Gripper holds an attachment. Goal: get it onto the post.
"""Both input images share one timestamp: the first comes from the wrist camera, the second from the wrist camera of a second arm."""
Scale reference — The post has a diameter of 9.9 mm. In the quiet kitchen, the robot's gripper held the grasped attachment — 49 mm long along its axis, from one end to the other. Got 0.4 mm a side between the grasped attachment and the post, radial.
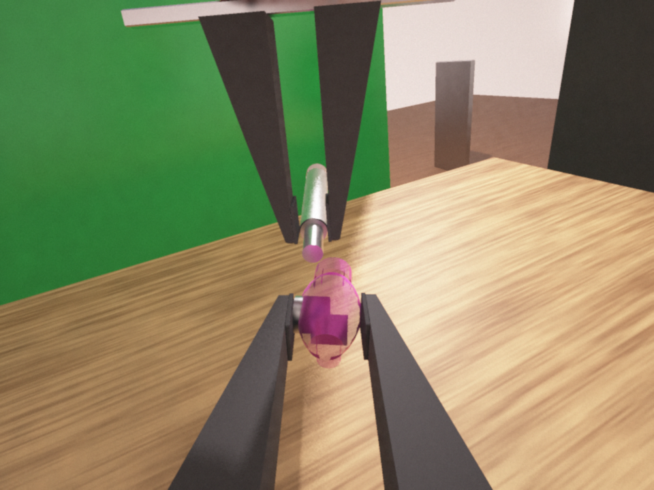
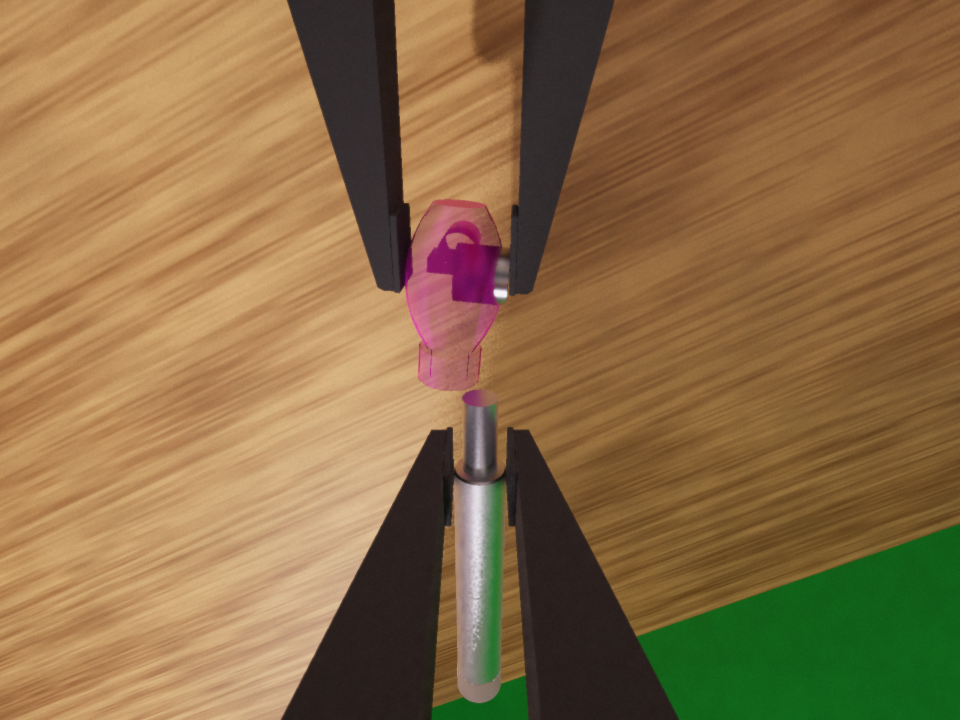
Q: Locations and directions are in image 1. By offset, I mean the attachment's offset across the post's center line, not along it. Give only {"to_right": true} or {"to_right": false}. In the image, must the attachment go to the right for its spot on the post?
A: {"to_right": false}

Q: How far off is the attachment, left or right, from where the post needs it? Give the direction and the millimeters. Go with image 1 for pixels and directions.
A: 10.0 mm right

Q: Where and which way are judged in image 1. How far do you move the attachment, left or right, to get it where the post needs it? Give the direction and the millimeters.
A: 10.0 mm left

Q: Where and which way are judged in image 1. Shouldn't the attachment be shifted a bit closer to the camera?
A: Yes

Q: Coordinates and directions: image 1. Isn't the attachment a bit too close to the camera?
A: No

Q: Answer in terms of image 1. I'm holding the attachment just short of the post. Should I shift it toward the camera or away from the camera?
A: I should shift it toward the camera.

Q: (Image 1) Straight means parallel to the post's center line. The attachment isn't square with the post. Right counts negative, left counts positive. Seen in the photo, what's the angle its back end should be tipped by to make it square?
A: -4°

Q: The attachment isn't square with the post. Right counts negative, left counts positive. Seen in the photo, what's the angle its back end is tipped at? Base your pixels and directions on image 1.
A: 4°
